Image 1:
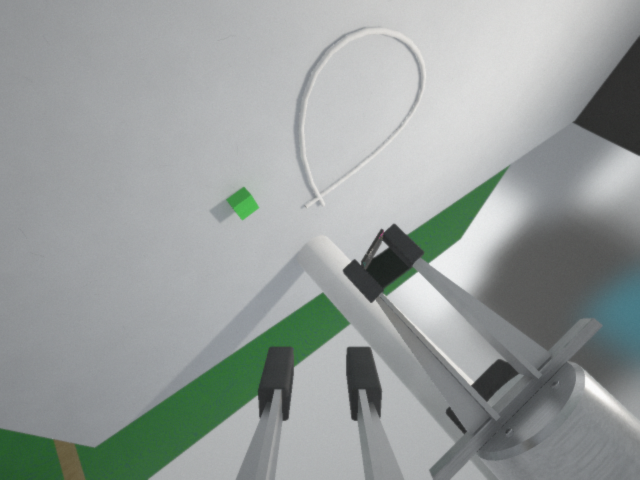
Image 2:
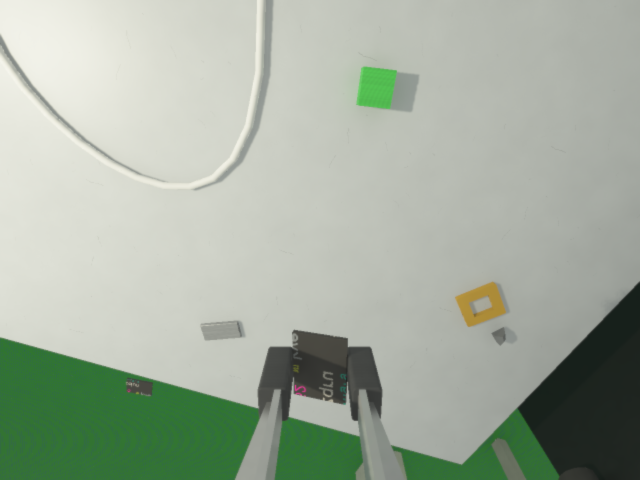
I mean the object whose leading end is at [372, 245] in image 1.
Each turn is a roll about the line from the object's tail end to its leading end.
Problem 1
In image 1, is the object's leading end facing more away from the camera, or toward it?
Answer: toward

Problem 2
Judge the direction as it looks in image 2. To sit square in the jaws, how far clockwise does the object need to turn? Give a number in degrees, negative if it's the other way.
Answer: -16

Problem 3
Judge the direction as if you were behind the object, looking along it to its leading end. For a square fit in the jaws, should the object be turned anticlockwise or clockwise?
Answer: anticlockwise

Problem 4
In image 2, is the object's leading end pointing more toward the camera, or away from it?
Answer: away
